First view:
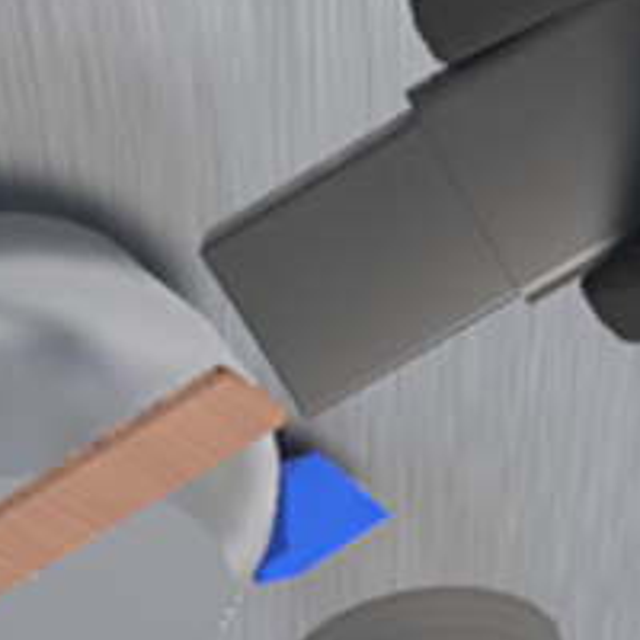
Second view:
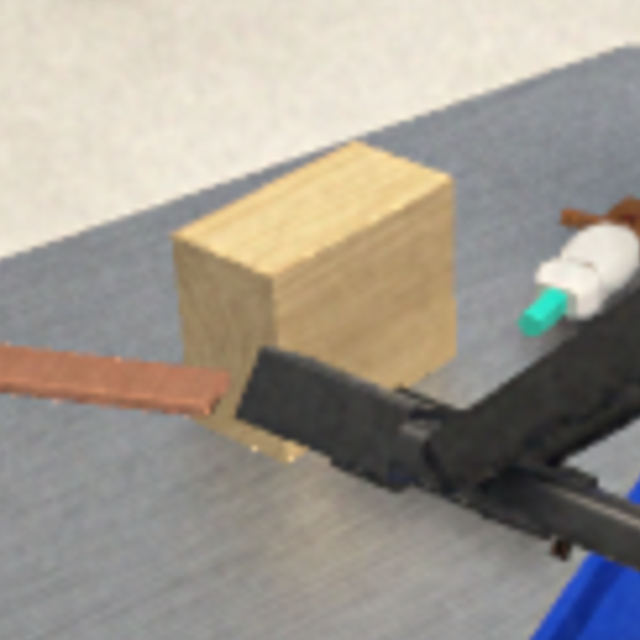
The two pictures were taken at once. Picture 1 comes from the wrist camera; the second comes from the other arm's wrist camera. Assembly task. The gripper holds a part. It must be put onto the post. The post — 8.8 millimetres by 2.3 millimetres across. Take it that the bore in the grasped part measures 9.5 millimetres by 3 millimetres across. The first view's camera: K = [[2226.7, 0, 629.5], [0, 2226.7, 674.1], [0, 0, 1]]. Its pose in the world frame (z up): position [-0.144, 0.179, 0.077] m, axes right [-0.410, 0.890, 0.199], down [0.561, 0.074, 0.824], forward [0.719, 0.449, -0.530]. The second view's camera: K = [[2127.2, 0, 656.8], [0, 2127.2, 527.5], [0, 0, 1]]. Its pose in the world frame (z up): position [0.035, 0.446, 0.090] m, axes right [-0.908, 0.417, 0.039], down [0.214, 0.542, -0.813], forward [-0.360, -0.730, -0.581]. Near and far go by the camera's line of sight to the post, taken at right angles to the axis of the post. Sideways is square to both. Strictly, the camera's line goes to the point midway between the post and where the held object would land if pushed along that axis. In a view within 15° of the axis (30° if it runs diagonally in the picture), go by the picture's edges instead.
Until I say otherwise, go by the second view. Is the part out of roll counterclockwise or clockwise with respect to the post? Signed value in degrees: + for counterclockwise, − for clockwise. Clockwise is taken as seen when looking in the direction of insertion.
-34
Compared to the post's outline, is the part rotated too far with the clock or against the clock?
with
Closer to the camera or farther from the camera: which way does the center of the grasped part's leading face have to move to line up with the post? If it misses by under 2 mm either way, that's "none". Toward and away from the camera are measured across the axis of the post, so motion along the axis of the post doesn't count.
closer
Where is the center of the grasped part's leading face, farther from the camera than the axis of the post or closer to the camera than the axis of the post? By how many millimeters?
farther, 5 mm
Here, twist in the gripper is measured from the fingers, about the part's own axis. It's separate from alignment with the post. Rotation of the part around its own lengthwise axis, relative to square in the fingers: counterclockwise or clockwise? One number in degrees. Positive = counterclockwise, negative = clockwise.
0
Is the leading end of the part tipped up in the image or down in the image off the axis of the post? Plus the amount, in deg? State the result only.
up, 15°
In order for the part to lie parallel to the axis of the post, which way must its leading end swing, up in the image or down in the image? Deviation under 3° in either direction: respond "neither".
down
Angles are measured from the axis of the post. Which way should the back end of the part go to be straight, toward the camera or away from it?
Away from the camera, by 4°.
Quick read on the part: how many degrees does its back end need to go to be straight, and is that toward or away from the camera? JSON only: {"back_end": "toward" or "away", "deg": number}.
{"back_end": "away", "deg": 4}
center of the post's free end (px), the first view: [256, 391]
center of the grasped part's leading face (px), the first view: [255, 325]
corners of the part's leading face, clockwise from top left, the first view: [204, 229], [311, 394], [307, 422], [195, 250]
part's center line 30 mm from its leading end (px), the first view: [578, 133]
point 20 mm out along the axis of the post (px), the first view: [452, 271]
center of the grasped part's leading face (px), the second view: [269, 385]
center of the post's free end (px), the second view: [221, 394]
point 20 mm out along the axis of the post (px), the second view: [386, 414]
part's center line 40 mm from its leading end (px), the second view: [572, 509]
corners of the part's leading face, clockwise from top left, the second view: [260, 343], [305, 354], [277, 424], [232, 418]
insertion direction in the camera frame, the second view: [-0.99, -0.12, 0.10]
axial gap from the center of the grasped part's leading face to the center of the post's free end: 4 mm
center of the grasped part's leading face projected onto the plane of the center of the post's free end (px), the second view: [235, 381]
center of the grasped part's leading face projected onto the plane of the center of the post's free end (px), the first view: [214, 350]
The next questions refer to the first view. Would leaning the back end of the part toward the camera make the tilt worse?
No
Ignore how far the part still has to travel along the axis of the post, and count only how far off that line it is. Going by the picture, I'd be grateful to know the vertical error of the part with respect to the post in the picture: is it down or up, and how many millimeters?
Up, 4 mm
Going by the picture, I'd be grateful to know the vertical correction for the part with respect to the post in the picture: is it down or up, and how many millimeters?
Down, 4 mm
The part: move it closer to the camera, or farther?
Farther
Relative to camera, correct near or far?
Far
